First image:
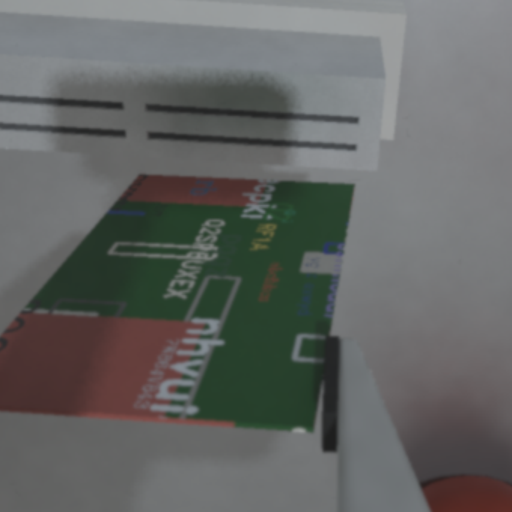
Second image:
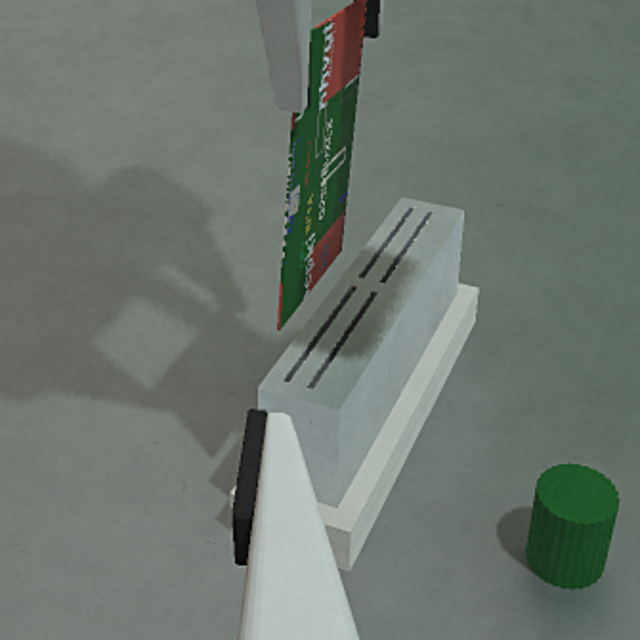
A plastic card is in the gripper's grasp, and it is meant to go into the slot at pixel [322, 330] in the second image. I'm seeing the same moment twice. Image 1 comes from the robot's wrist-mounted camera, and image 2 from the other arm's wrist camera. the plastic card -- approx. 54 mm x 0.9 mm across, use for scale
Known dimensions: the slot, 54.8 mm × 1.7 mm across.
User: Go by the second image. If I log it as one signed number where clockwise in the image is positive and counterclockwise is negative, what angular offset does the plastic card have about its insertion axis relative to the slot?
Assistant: -3°
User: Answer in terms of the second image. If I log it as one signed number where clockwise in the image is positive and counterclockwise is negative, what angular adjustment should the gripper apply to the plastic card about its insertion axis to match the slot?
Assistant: 3°
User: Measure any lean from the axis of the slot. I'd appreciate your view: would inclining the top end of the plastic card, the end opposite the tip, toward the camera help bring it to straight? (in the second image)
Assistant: Yes
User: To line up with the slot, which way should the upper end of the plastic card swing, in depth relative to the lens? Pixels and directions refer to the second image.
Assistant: Toward the lens
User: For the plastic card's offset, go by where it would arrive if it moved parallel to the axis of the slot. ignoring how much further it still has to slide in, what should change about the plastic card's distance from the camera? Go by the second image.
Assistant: make it closer
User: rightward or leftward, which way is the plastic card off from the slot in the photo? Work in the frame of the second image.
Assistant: leftward
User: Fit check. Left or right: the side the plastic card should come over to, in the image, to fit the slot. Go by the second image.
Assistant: Right
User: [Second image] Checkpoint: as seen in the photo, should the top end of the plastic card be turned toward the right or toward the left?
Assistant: left
